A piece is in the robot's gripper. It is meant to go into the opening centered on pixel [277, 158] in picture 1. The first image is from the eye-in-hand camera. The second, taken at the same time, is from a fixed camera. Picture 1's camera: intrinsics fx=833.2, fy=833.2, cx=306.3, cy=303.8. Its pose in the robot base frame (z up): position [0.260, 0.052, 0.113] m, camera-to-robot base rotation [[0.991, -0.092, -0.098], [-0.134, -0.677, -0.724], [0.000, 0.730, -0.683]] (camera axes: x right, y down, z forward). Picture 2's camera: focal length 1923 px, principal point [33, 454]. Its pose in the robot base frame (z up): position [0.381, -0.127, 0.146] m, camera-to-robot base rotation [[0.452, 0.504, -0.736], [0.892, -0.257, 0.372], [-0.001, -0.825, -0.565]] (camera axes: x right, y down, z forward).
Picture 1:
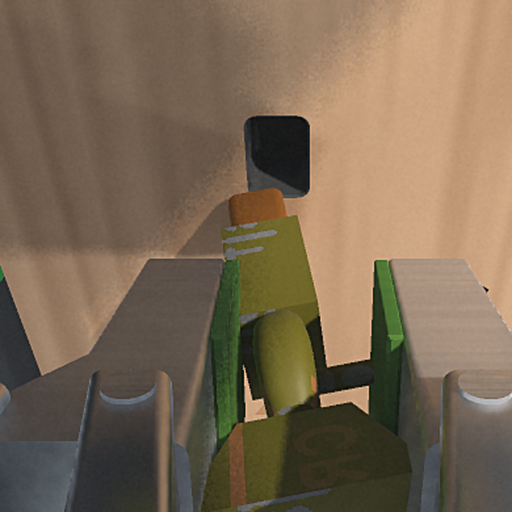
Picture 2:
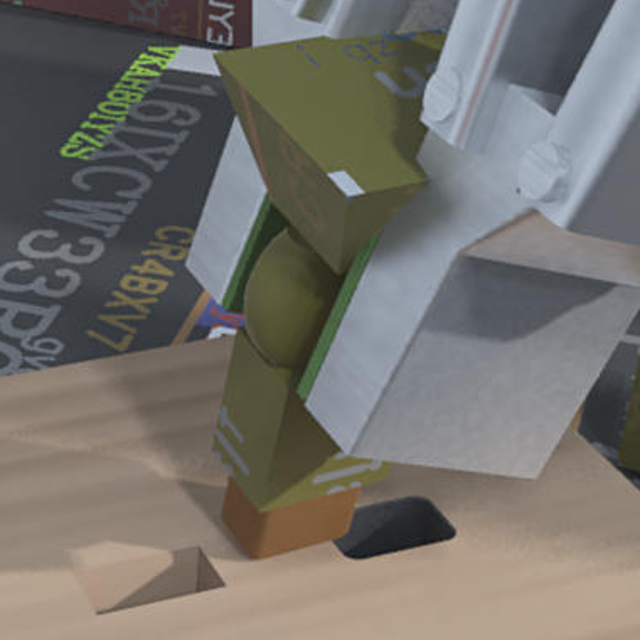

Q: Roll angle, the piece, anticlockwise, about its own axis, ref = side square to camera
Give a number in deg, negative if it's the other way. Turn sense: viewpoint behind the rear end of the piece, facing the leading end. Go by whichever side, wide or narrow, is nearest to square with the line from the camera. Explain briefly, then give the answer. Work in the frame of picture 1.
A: Across its leading end, its midline runs from [234, 229] to [285, 220]
Square to the camera, that would run from [234, 229] to [285, 220]
So it's rolled about 0°
=> 0
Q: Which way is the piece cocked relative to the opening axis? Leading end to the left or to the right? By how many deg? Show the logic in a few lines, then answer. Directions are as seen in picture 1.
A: Leading end at [259, 224]
30 mm back along its center line: [288, 380]
If it were straight, that would be at [250, 389]
The difference has a component of 37.4 px to the right
At about 8.31 px/mm, that's 37.4 / 8.31 = 4.5 mm
Its rear end leans asin(4.5 / 30) = 9° that way, so its leading end points to the left
=> 9 degrees left
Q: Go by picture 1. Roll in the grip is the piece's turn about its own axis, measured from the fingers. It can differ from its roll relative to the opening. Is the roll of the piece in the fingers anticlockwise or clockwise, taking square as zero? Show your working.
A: Across its leading end, its midline runs from [234, 229] to [285, 220]
Square in the fingers, that would run from [234, 227] to [285, 222]
So it's rolled about 6° anticlockwise
=> anticlockwise
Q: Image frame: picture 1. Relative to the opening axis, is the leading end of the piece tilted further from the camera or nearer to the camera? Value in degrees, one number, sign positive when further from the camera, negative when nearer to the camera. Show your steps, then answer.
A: If it were straight, the piece would be seen about 42° from end-on
It's seen about 39° from end-on
Its rear end leans 42 - 39 = 3° nearer to the camera, so its leading end points further from the camera
=> 3
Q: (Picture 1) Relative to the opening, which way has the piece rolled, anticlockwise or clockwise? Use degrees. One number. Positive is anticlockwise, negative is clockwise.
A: 6
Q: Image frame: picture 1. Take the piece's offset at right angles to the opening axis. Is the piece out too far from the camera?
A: Yes
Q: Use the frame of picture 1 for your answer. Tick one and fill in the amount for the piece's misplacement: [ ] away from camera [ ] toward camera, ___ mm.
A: Away from camera, 11.4 mm
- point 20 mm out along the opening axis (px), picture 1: [273, 260]
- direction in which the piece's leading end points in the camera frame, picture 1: [-0.15, -0.69, 0.71]
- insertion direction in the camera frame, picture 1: [0.00, -0.73, 0.68]
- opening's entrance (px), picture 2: [387, 527]
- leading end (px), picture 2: [283, 525]
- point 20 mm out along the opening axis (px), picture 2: [406, 372]
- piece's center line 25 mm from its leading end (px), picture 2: [328, 347]
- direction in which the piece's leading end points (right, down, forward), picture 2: [-0.09, 0.74, 0.67]
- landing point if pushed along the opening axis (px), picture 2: [283, 532]
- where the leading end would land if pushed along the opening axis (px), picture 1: [260, 220]
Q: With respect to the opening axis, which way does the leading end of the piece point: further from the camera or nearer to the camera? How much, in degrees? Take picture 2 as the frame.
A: 6 degrees further
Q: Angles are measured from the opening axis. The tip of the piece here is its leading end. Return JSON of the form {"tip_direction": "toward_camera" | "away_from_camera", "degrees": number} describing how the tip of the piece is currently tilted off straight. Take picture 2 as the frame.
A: {"tip_direction": "away_from_camera", "degrees": 6}
